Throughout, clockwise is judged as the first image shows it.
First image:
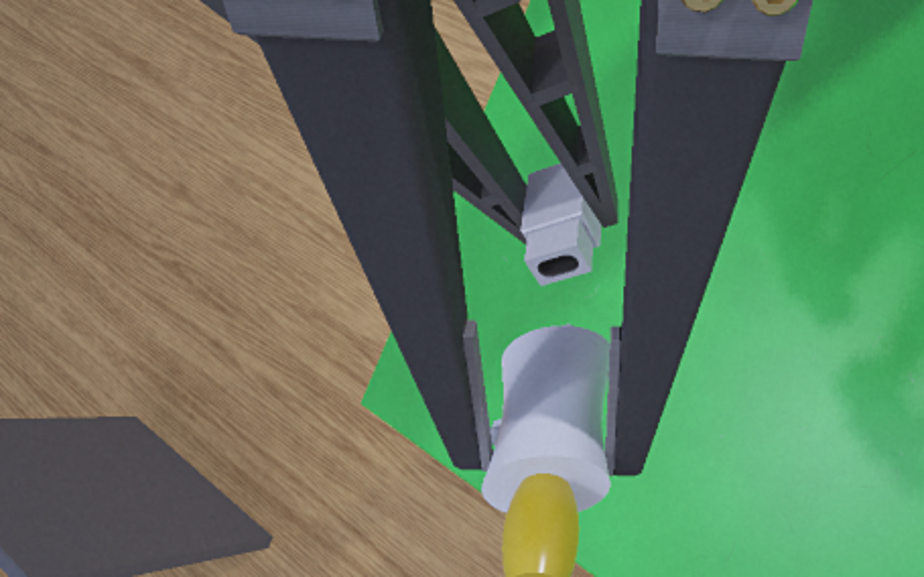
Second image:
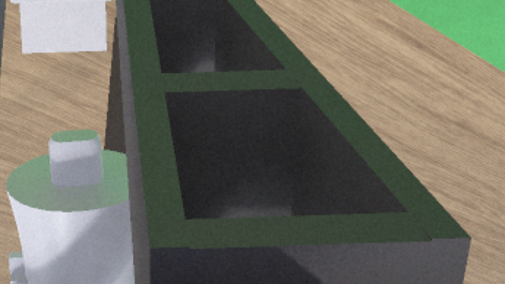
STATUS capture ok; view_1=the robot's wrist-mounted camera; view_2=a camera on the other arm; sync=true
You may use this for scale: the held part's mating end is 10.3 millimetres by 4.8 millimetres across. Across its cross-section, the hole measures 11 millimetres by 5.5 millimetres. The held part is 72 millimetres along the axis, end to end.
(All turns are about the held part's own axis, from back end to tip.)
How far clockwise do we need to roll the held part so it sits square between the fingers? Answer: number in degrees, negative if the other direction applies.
22
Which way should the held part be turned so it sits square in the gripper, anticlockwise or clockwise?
clockwise
